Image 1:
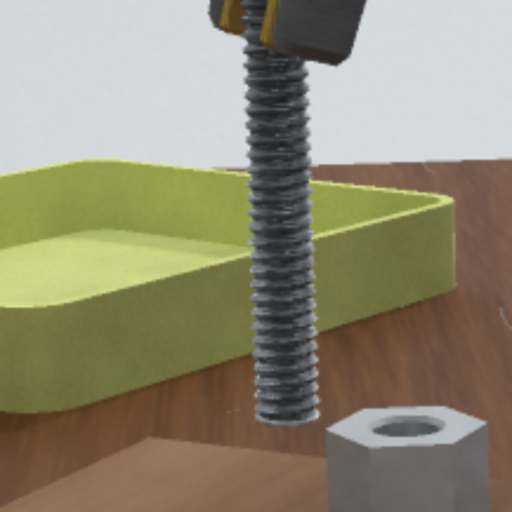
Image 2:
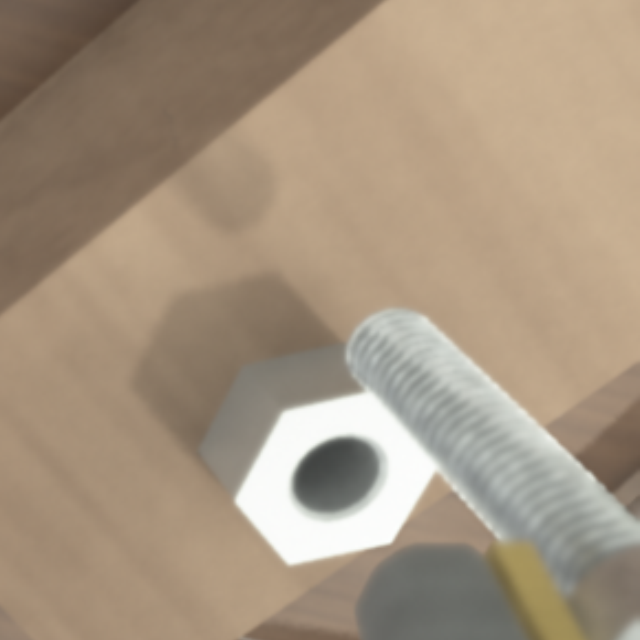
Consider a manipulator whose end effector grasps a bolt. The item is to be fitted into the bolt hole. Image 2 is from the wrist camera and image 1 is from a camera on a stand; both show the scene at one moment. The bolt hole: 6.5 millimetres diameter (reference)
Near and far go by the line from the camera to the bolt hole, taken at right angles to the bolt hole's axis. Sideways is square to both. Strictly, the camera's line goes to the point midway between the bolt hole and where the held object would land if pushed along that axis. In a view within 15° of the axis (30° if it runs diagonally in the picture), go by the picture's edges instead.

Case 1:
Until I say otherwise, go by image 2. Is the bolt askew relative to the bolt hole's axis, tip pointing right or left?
Right
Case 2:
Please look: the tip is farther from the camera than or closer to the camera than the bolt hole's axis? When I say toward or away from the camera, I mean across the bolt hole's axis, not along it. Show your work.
Image 2: tip at (386, 344), bolt hole at (338, 478)
Image 1: tip at (287, 419), bolt hole at (406, 425)
Let g be the gap along the axis, d the offset away from image 2's camera, and s the offset to the right in image 2
s ≈ 8.7 mm
In image 2 it looks -5.5 mm out along the axis: 0.58 g + 0.82 d - 0.04 s = -5.5
In image 1 it looks 1.0 mm out along the axis: 0.96 g + 0.25 d + 0.1 s = 1.0
Solving: g = 2.2 mm, d = -7.8 mm
Final answer: Closer
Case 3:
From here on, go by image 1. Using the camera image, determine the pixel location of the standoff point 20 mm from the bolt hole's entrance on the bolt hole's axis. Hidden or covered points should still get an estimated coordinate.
(400, 217)
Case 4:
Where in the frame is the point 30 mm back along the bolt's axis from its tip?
(277, 96)
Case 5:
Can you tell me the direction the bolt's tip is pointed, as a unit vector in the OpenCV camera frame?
[-0.01, 0.94, 0.33]
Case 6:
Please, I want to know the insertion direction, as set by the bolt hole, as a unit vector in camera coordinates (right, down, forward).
[0.01, 0.96, 0.29]
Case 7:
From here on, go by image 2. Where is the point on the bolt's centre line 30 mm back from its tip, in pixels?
(578, 542)
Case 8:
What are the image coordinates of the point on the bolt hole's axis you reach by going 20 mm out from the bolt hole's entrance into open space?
(455, 610)
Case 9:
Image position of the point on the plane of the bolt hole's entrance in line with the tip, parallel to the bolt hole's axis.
(374, 333)
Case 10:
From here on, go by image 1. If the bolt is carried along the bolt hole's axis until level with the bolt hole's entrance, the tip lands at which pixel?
(288, 440)
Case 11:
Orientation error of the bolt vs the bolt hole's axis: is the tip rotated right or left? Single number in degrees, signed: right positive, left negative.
-1
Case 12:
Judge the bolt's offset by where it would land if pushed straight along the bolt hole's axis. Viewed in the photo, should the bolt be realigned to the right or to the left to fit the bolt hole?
Right
